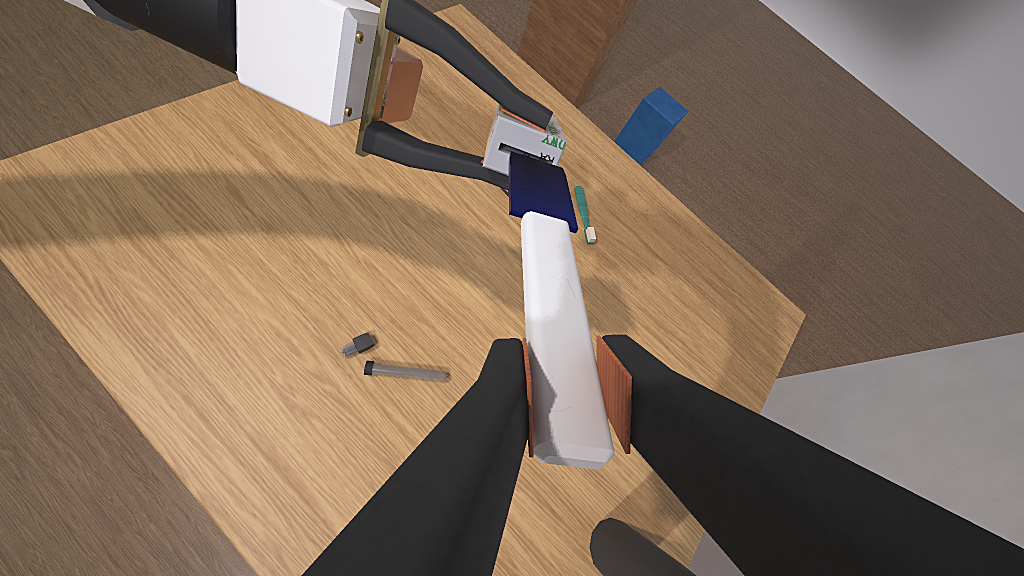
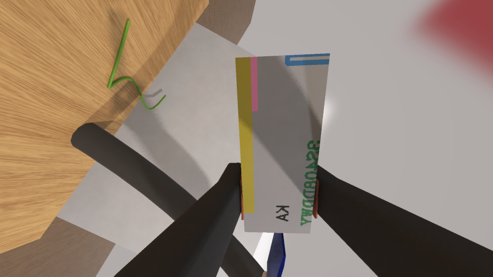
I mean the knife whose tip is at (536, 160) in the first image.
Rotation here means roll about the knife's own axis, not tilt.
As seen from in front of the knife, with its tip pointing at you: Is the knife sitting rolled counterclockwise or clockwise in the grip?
counterclockwise
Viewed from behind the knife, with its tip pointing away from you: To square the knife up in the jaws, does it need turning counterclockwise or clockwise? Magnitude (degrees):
counterclockwise, 20 deg
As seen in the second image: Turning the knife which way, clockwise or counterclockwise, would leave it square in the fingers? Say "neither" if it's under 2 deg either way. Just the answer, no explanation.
clockwise
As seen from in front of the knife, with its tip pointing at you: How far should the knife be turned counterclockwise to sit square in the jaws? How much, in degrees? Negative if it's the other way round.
-20
